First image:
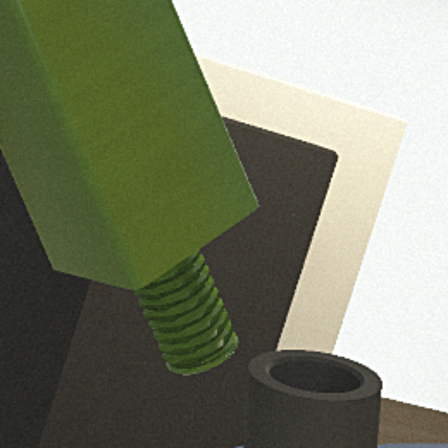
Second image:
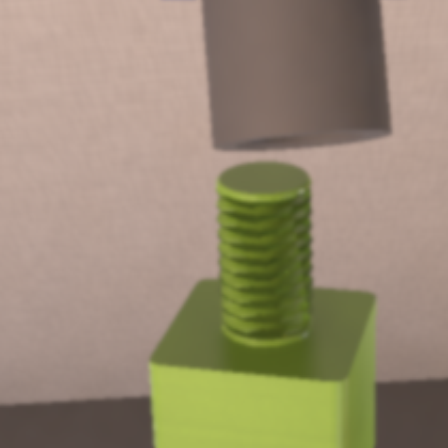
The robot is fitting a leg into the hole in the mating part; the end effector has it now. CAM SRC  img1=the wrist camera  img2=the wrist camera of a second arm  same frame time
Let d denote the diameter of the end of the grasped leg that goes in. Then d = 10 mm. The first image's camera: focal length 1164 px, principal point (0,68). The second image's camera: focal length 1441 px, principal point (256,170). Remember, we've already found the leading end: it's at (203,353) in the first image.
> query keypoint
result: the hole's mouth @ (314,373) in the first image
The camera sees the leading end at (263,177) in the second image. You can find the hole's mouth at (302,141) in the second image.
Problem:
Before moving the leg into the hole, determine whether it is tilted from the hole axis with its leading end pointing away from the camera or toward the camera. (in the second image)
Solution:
Toward

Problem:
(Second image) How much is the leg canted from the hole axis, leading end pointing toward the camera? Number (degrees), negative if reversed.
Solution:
25

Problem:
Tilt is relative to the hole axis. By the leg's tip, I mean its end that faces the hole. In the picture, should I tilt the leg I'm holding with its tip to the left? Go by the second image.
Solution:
Yes

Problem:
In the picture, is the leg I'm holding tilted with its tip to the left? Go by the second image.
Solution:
No

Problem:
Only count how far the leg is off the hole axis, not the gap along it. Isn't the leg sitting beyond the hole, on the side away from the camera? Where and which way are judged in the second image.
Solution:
Yes

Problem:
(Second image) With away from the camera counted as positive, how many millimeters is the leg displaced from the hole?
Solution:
13.7 mm

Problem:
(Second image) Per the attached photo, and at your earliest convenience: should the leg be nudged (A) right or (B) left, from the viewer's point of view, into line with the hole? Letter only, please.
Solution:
A

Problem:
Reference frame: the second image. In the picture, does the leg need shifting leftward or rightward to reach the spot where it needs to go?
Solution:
It needs shifting rightward.

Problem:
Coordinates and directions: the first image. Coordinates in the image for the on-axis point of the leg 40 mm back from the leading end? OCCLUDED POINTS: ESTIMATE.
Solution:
(80,70)

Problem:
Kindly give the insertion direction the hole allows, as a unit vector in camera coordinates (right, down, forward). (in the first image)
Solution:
[-0.03, 0.99, 0.13]

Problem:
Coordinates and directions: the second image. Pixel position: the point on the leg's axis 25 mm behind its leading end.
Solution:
(268,394)

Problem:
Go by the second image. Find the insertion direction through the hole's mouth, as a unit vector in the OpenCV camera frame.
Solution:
[-0.08, -0.99, 0.07]

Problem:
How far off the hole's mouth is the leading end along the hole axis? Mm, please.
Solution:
2.1 mm

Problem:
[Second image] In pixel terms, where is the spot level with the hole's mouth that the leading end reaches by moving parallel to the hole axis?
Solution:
(261,156)

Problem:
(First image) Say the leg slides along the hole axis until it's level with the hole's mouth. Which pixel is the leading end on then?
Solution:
(202,369)
